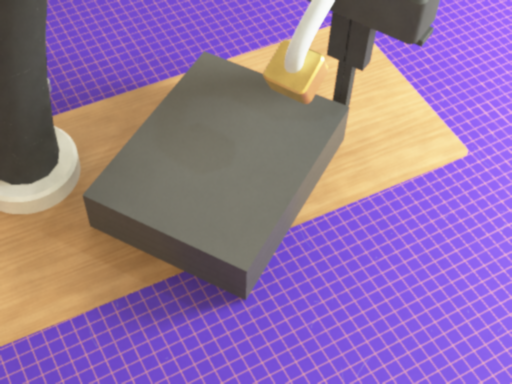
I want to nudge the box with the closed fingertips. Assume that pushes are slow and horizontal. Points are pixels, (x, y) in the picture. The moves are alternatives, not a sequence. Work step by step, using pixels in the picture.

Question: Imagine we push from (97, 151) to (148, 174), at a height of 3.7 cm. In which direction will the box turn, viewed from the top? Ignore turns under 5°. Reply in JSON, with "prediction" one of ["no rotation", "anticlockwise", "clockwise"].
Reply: Center of mass: (223, 165)
Looking along the push, its line passes 4.9 cm right of the center of mass.
Pushing on the right turns it counterclockwise.
Answer: {"prediction": "anticlockwise"}

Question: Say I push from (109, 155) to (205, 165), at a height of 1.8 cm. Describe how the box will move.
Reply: Center of mass: (223, 165)
Looking along the push, its line passes 0.1 cm left of the center of mass.
That leaves almost no lever to turn it.
Answer: It slides along with almost no turn.
